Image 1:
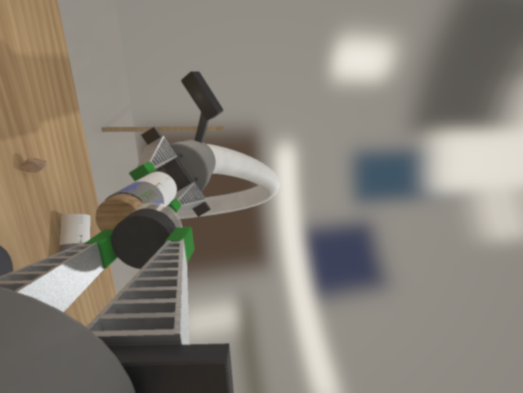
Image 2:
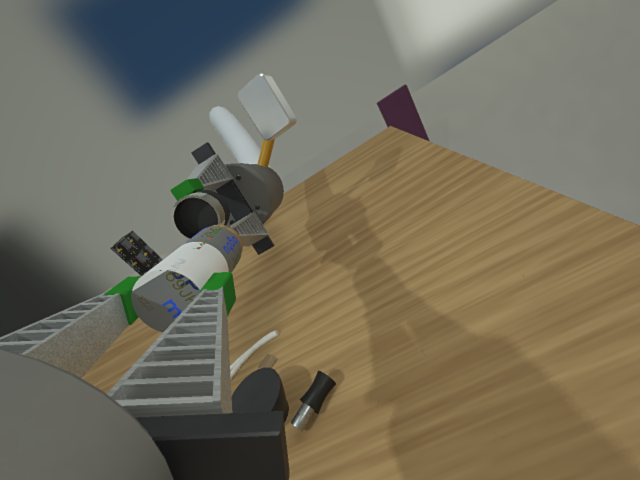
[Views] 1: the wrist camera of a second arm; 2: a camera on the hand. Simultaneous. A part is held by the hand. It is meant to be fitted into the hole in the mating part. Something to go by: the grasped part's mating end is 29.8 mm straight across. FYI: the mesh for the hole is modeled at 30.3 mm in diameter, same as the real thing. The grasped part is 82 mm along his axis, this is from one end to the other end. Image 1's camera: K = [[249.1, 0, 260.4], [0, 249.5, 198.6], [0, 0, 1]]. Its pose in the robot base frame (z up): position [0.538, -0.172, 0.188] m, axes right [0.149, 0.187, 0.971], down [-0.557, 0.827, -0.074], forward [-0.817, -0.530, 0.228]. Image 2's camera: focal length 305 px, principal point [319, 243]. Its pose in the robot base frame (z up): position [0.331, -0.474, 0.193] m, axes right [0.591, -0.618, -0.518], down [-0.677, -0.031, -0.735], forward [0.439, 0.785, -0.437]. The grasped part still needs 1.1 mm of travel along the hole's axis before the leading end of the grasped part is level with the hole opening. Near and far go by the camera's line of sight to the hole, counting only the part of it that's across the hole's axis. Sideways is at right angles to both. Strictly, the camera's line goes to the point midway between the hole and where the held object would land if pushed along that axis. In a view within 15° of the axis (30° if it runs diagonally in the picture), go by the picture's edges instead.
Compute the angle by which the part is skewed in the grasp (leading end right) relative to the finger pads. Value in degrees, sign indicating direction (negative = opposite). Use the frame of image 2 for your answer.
0

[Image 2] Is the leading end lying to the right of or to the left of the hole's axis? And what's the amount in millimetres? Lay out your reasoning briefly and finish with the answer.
Leading end at [222, 244], hole at [195, 219]
Gap along the axis ≈ 1.1 mm
Pushed straight in, it lands at [222, 243]
Its miss has a component of 23.7 px right
Scale that way ≈ 1.44 px/mm
Offset = 23.7 / 1.44 = 16.5 mm
So: 16.5 mm right

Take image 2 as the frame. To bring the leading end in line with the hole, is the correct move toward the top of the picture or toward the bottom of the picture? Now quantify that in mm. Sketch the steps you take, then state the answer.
Leading end at [222, 244], hole at [195, 219]
Gap along the axis ≈ 1.1 mm
Pushed straight in, it lands at [222, 243]
Its miss has a component of 24.7 px toward the bottom of the picture
Scale that way ≈ 1.39 px/mm
Offset = 24.7 / 1.39 = 17.8 mm
So: 17.8 mm up
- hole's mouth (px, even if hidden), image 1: [156, 226]
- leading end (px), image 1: [118, 220]
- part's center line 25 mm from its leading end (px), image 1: [134, 207]
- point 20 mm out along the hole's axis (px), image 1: [165, 215]
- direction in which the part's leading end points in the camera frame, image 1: [0.06, 0.29, -0.95]
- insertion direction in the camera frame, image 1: [0.06, 0.29, -0.95]
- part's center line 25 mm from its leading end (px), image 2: [210, 257]
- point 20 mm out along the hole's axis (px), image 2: [183, 227]
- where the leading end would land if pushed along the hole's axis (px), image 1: [117, 221]
